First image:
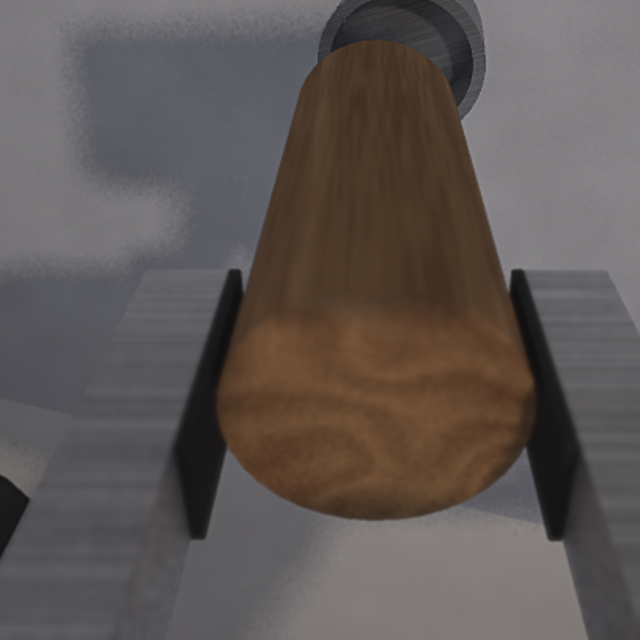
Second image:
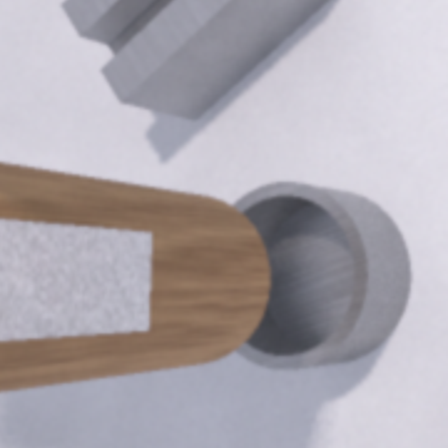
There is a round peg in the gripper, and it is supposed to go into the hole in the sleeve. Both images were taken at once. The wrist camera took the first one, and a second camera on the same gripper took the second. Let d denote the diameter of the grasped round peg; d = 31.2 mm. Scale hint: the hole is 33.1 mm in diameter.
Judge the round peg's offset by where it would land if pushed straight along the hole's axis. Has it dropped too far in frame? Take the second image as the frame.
Yes

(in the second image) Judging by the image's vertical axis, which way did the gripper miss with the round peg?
Down

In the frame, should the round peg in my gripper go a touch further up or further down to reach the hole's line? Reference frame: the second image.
up

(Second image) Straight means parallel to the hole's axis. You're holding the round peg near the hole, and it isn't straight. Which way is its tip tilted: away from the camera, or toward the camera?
away

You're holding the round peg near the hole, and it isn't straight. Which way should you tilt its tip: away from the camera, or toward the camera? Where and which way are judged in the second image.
toward

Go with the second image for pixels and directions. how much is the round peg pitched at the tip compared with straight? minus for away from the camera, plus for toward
-6.4°

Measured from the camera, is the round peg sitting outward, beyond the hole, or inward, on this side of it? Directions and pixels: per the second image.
Outward
